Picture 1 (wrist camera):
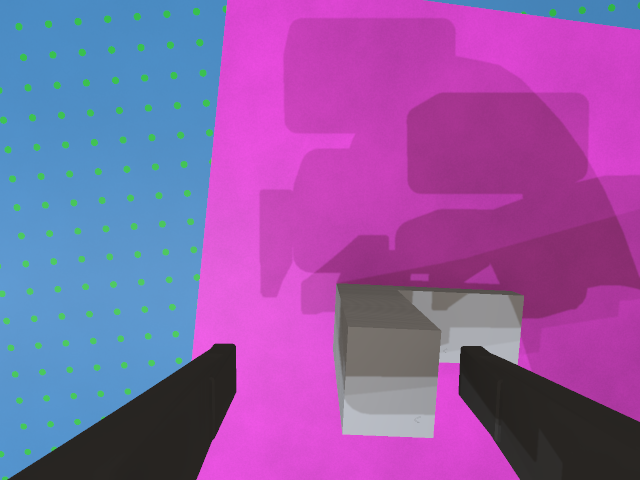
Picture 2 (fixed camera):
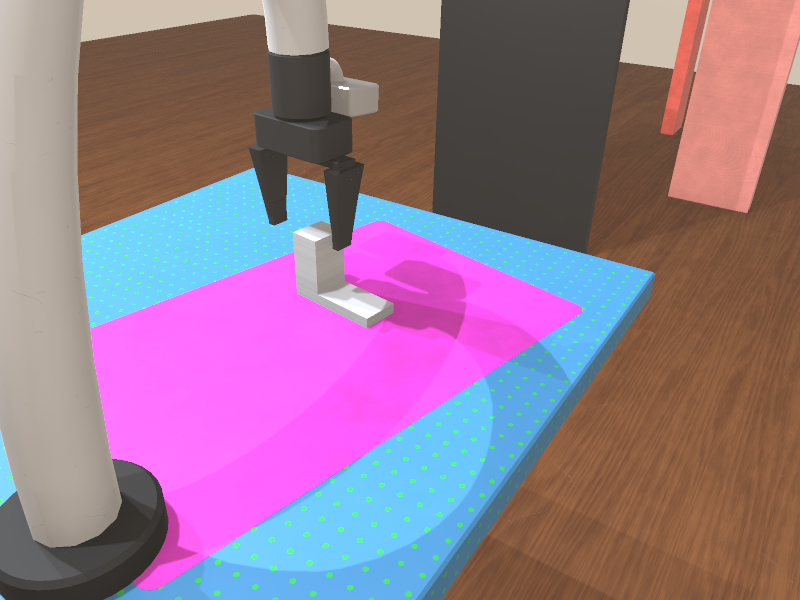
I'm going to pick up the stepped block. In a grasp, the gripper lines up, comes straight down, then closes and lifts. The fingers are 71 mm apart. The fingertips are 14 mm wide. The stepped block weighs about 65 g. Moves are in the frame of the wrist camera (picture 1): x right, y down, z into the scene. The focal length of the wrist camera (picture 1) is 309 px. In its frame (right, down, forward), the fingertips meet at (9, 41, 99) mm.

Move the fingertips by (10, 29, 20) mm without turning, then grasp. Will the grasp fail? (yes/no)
yes
